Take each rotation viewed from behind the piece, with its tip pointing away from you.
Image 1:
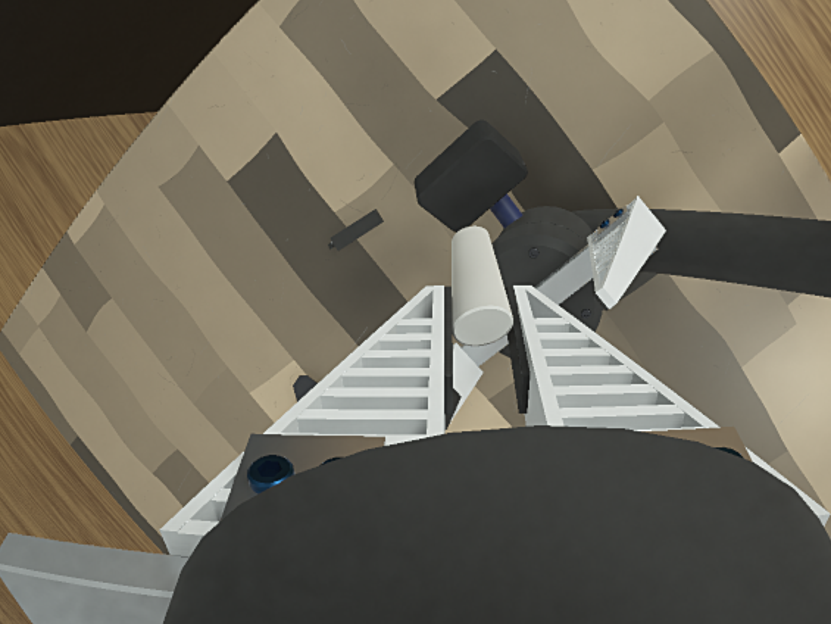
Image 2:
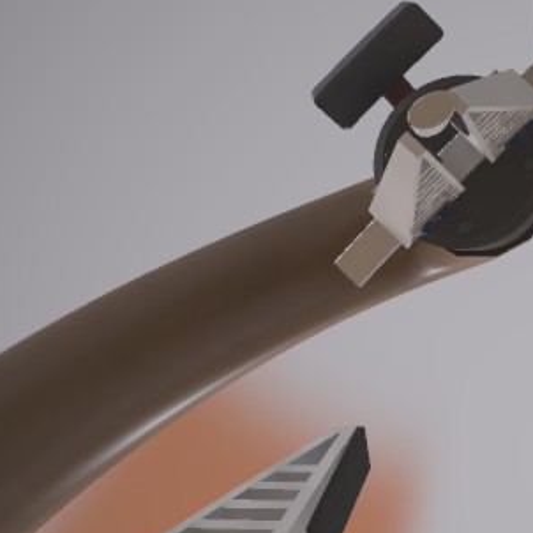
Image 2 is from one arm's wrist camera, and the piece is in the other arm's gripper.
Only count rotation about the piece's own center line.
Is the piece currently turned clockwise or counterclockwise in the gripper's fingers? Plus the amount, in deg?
16° counterclockwise

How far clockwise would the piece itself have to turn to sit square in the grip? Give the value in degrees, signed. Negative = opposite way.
16
